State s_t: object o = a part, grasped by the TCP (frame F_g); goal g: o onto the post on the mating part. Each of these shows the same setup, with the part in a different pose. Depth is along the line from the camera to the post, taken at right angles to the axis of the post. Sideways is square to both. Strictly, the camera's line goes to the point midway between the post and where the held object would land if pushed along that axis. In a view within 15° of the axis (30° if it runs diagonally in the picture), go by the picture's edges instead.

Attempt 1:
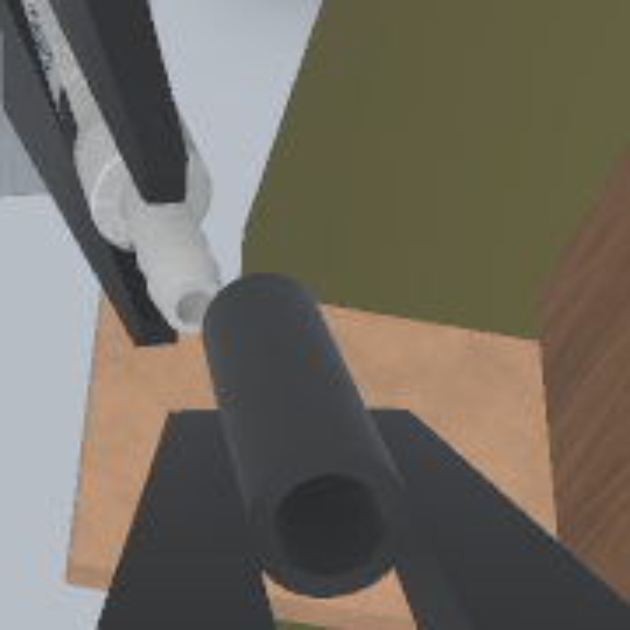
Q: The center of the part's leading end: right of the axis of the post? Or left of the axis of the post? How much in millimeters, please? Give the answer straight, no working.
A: 6.2 mm right

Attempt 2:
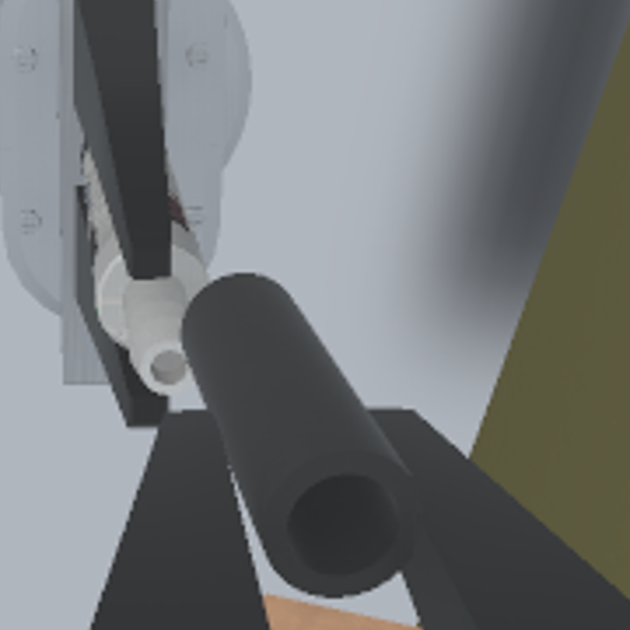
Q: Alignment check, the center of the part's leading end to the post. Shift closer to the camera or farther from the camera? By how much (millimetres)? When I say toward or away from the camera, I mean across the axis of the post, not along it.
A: 5.9 mm farther
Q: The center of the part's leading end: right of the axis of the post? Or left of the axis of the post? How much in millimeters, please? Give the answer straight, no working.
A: 9.5 mm right

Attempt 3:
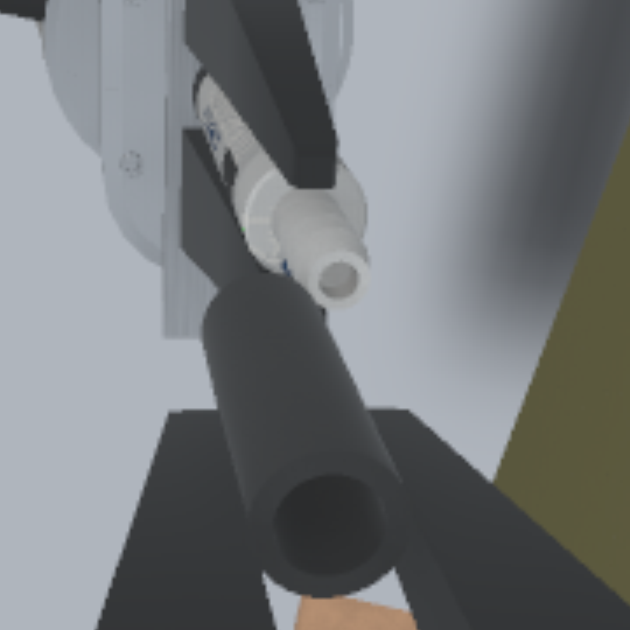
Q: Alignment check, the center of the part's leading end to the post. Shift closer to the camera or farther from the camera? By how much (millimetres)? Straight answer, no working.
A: 0.7 mm closer
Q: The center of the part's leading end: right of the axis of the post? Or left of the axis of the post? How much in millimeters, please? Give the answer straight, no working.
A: 10.5 mm left

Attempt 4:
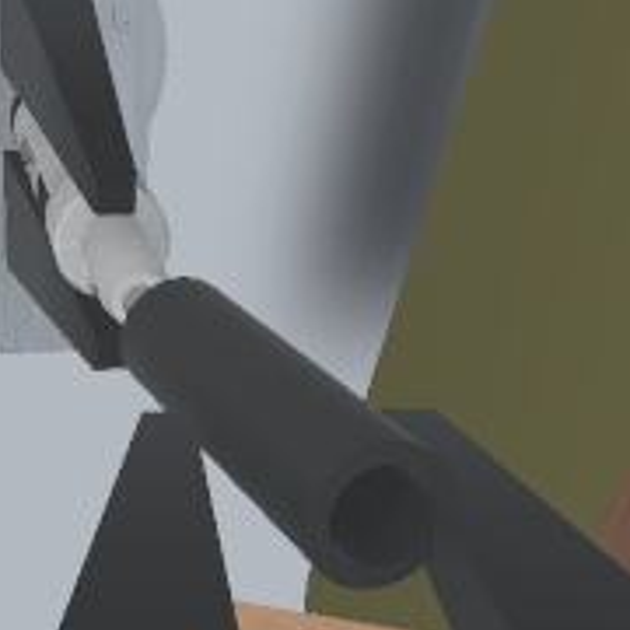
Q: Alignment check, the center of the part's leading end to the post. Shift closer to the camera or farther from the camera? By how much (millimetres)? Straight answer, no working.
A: 1.2 mm closer
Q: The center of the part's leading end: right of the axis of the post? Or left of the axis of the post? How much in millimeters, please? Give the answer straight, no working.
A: 2.1 mm right
